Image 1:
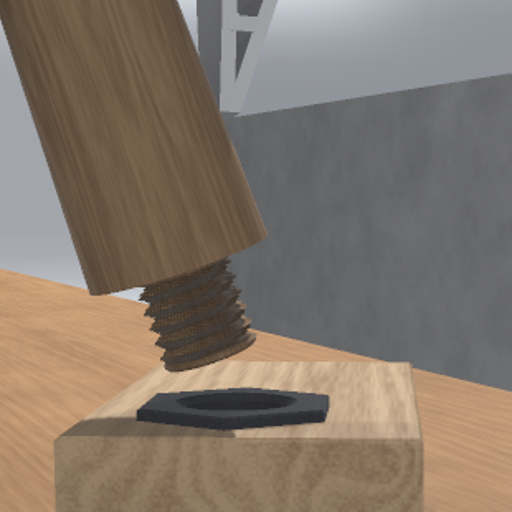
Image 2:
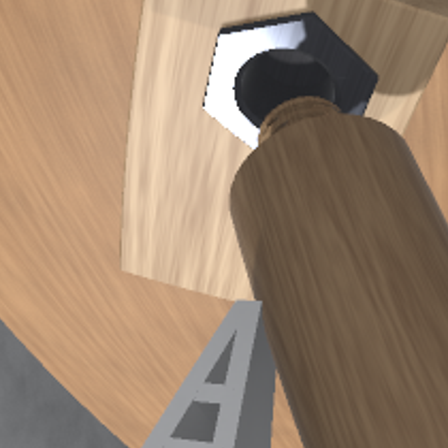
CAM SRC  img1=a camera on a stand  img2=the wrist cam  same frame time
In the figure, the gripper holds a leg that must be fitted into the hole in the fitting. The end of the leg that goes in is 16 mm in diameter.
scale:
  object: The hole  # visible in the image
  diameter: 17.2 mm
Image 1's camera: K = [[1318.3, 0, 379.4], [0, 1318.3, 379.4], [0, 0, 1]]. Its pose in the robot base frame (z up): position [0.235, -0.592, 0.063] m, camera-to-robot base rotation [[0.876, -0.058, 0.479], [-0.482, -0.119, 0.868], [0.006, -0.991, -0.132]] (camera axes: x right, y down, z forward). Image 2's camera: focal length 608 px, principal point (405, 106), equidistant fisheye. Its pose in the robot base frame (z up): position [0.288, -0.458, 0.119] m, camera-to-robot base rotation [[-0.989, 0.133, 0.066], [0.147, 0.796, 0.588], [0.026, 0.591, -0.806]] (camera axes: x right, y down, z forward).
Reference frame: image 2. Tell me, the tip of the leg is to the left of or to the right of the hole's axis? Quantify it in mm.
3.9 mm right

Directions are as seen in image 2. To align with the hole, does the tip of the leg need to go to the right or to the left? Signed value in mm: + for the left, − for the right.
3.9

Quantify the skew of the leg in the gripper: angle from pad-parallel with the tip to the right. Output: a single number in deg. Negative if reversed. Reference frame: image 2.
-20

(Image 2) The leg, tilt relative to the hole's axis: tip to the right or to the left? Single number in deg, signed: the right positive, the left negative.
-18

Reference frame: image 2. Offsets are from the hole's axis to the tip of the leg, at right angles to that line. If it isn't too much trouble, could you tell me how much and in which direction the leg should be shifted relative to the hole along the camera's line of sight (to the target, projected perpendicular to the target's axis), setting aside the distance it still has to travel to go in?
1.8 mm toward the camera

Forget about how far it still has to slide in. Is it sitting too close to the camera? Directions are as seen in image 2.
No

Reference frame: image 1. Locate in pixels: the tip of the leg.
(211, 355)

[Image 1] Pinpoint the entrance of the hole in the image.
(236, 401)

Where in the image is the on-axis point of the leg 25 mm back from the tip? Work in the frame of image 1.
(158, 205)

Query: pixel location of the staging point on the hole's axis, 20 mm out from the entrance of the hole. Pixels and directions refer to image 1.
(235, 275)

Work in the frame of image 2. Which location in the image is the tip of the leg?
(302, 132)

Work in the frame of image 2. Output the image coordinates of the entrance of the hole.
(286, 95)

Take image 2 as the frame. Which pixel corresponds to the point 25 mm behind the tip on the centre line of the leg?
(341, 238)

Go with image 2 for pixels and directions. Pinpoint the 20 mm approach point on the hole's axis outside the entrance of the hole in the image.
(269, 171)

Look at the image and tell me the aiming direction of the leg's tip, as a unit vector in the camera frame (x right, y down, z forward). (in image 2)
[-0.35, -0.56, 0.75]

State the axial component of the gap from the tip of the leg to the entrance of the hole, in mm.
7.2

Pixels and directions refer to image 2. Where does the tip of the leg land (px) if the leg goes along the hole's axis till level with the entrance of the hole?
(306, 107)

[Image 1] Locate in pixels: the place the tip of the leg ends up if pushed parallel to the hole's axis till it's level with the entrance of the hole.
(212, 399)

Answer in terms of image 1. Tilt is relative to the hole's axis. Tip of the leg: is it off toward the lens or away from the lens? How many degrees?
Away from the lens, 4°

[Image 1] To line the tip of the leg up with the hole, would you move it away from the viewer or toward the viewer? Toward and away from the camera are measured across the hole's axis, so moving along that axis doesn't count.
toward

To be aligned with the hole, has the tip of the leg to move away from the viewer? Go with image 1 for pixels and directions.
no
